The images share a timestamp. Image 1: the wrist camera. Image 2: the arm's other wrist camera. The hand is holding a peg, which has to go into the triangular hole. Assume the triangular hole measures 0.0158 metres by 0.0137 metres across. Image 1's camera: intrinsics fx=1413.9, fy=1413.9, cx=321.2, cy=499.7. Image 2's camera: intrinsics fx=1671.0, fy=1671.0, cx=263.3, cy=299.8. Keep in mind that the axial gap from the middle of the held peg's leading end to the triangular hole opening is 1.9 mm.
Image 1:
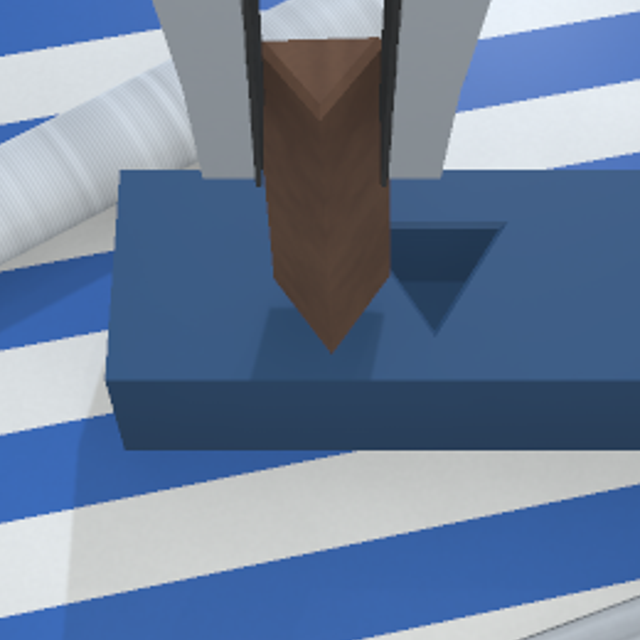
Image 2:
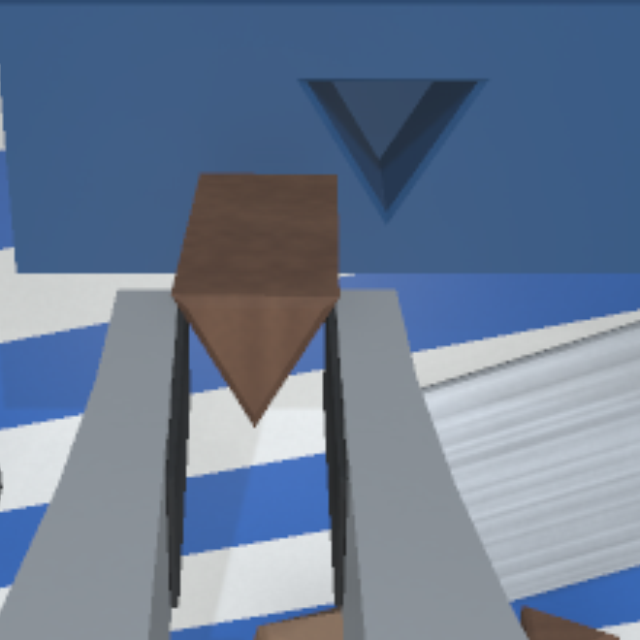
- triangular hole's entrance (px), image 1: (432, 259)
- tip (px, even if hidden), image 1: (331, 306)
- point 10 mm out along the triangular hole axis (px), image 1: (438, 205)
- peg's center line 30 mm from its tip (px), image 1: (321, 85)
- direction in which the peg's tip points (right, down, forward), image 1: [0.04, 0.57, 0.82]
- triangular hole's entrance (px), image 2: (390, 128)
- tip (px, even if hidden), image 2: (268, 209)
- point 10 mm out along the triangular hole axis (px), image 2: (398, 178)
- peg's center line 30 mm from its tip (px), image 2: (256, 330)
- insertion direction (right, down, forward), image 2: [0.00, -0.52, 0.85]
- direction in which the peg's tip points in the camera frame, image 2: [0.04, -0.36, 0.93]
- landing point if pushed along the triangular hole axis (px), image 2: (268, 200)
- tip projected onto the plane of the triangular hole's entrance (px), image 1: (331, 315)

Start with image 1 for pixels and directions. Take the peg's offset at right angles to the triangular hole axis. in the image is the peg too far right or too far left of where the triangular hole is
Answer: too far left

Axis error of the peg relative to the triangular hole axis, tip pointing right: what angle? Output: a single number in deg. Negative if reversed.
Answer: 3

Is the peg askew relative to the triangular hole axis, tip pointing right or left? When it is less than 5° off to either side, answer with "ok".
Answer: ok

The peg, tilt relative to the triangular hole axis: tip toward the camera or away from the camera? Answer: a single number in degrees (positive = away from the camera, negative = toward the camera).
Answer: -10

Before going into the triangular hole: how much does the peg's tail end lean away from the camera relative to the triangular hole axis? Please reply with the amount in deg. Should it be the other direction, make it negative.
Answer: 10

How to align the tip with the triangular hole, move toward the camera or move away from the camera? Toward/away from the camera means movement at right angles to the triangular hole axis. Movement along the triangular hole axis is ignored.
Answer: away

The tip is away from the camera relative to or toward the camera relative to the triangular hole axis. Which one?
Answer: toward

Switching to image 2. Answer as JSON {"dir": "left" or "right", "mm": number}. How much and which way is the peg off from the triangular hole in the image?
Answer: {"dir": "left", "mm": 12.0}

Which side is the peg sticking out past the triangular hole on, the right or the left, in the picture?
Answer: left
